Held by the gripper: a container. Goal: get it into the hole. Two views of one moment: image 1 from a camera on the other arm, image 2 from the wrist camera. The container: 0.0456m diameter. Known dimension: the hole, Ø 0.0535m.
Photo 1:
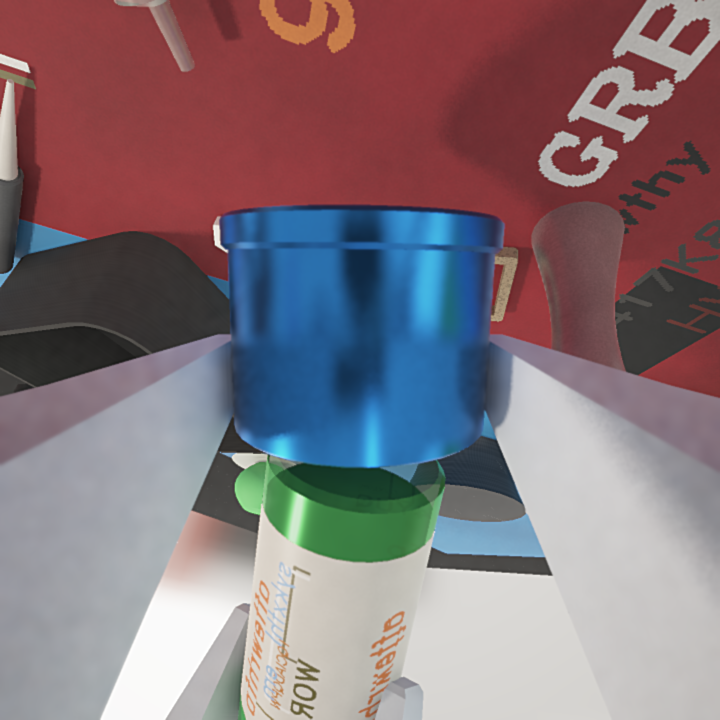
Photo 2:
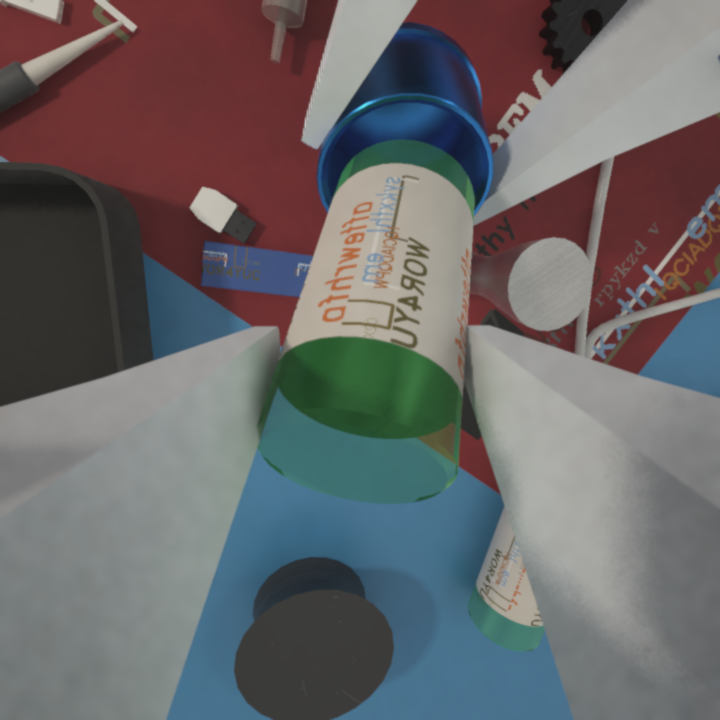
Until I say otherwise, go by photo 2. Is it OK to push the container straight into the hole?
Not yet. Swing the container's tail end 9° right, pivoting on its leading end. Then guide it straight in.
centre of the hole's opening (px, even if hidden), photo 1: (359,417)
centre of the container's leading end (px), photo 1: (358,453)
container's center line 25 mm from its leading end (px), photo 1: (344,536)
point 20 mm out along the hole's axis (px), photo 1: (358,491)
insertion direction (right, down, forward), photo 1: [0.01, -0.98, -0.20]
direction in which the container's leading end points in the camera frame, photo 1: [0.15, -0.95, -0.27]
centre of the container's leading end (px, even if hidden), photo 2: (404,201)
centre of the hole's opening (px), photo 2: (404,183)
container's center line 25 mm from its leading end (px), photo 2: (394,251)
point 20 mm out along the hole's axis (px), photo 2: (406,221)
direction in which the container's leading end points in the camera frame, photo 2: [0.17, -0.80, 0.57]
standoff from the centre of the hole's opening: 9.7 mm
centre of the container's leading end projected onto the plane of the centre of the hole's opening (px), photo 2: (403,183)
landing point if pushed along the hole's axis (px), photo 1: (358,417)
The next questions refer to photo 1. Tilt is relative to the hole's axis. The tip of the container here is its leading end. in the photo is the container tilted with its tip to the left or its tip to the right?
right
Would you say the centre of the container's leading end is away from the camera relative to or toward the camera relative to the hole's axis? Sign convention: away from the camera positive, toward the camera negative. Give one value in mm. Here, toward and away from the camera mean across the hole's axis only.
0.1
